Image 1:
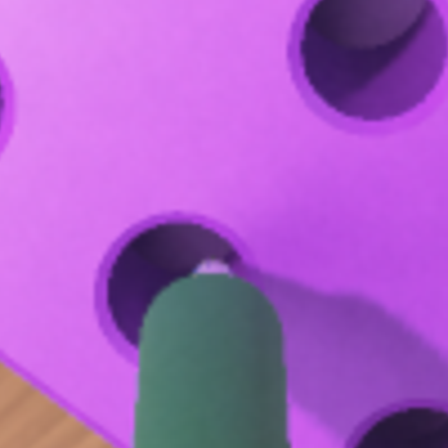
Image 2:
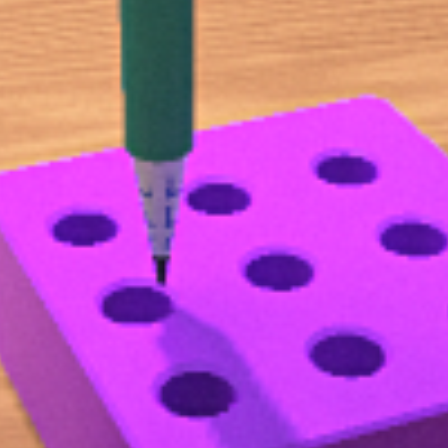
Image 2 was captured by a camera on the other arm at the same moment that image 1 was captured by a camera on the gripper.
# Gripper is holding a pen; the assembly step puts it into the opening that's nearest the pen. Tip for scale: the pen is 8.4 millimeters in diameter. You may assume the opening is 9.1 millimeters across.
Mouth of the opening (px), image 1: [178, 295]
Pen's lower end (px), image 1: [212, 262]
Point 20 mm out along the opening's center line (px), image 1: [175, 378]
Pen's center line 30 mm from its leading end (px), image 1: [211, 389]
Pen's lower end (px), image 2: [161, 284]
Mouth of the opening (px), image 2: [136, 300]
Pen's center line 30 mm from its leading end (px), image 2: [157, 66]
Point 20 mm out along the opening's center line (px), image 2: [132, 161]
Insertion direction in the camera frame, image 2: [0.02, 0.79, 0.62]
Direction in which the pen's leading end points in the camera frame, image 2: [0.02, 0.79, 0.62]
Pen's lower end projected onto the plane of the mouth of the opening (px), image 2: [161, 295]
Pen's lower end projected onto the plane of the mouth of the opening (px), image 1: [212, 255]

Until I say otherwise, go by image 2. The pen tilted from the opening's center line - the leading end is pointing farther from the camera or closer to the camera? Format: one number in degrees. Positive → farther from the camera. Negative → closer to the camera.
0

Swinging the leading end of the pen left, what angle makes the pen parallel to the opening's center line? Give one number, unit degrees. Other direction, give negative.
0

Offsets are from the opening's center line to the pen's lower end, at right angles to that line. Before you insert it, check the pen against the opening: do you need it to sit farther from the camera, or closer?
Closer

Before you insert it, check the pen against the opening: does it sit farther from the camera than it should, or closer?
Farther

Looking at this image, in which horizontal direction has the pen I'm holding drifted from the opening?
To the right.

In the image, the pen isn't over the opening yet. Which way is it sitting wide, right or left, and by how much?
Right, 3.2 mm

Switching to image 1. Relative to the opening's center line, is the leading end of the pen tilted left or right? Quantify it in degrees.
0 degrees

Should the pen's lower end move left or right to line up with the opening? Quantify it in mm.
Left, 2.1 mm

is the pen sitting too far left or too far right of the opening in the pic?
too far right
